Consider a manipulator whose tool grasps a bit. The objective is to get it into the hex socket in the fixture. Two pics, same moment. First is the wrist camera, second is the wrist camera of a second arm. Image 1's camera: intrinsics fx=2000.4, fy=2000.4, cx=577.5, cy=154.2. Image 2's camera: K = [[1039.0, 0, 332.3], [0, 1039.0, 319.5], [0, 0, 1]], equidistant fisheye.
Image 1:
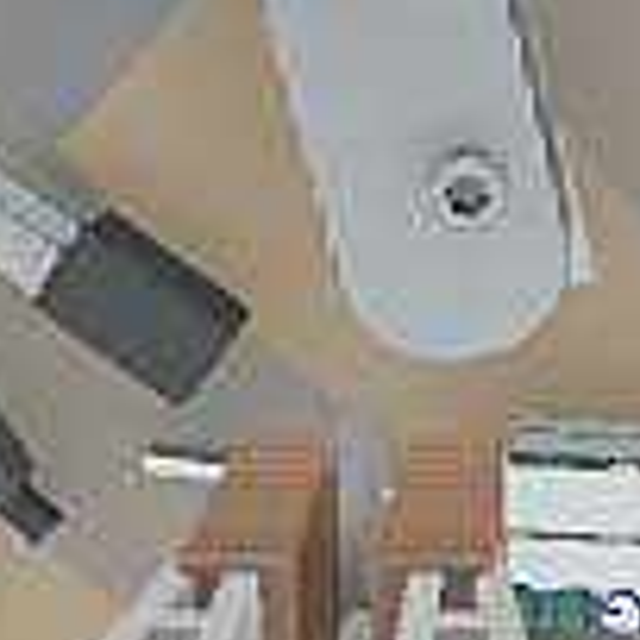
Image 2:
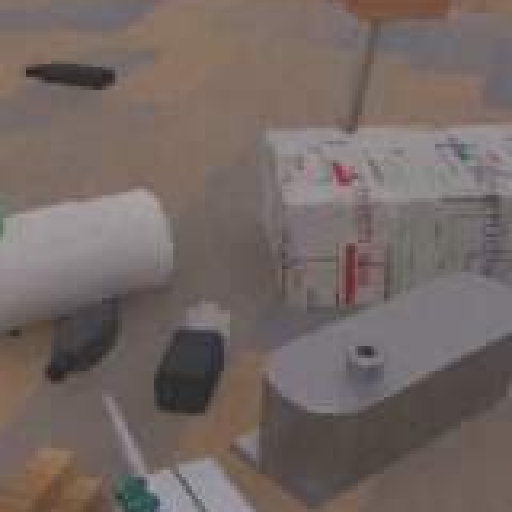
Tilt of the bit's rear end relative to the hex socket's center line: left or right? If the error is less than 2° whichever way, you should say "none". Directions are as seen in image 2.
Right
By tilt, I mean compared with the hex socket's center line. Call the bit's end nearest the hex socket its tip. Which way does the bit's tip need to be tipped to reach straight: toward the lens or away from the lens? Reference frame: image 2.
Toward the lens, by 4°.
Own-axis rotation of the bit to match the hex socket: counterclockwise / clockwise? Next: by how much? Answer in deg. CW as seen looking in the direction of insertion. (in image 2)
Unclear from this view: somewhere between 2° clockwise and 37° counterclockwise. A closer look or another angle would help.
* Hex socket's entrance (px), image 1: (467, 196)
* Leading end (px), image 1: (361, 427)
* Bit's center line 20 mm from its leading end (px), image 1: (362, 514)
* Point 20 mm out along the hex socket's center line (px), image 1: (458, 244)
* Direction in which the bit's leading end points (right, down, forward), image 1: [-0.11, -0.20, 0.97]
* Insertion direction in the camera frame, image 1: [-0.01, -0.22, 0.97]
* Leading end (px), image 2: (347, 129)
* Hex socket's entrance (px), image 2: (366, 351)
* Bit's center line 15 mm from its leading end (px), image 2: (362, 61)
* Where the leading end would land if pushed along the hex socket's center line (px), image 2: (319, 341)
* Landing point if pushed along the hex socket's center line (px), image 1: (406, 265)
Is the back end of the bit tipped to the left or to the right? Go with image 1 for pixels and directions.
right
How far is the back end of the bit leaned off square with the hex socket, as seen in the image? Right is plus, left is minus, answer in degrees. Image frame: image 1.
5°
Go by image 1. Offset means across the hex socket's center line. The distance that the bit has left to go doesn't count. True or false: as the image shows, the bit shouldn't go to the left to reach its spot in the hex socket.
True
